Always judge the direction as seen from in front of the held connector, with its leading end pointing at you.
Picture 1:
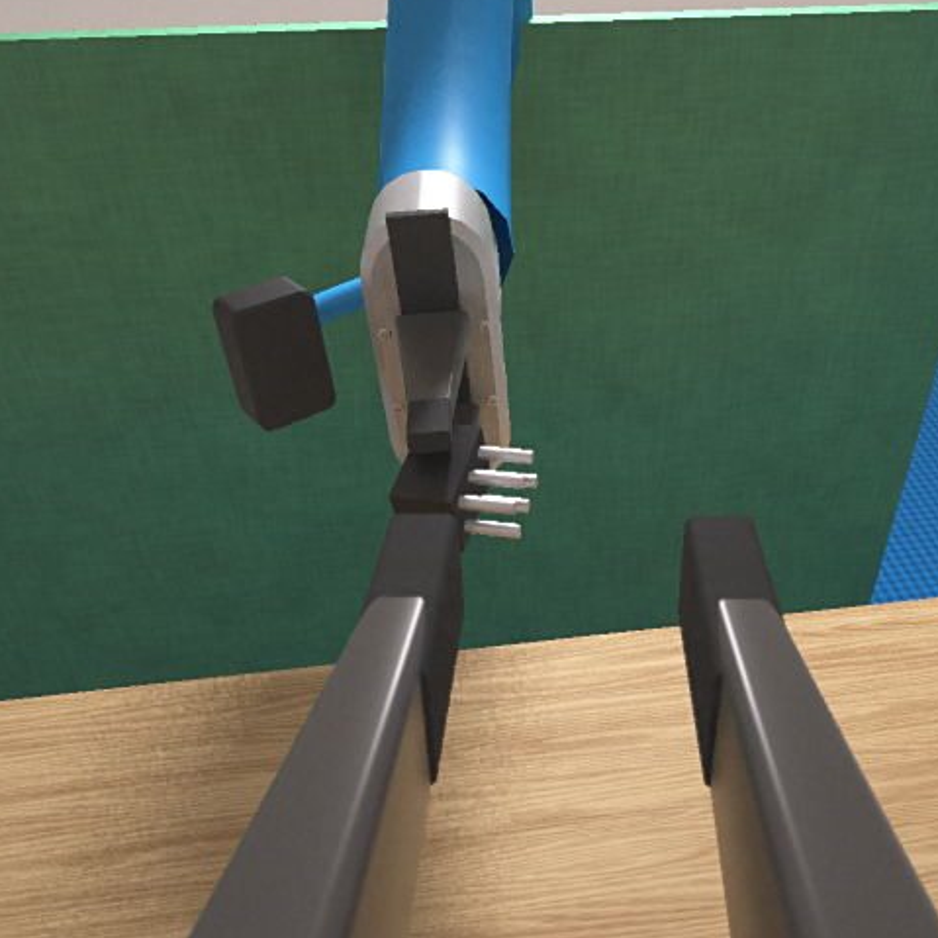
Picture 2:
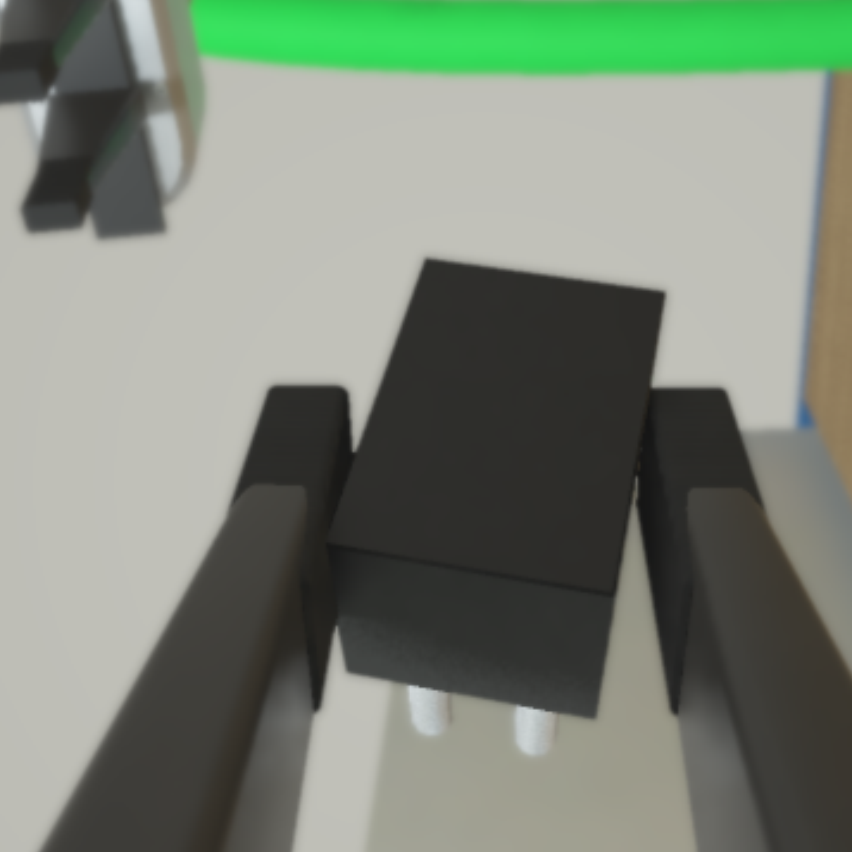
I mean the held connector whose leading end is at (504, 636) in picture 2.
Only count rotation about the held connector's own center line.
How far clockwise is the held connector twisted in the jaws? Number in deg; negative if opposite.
-11
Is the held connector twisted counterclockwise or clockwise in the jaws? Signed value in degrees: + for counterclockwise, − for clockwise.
11
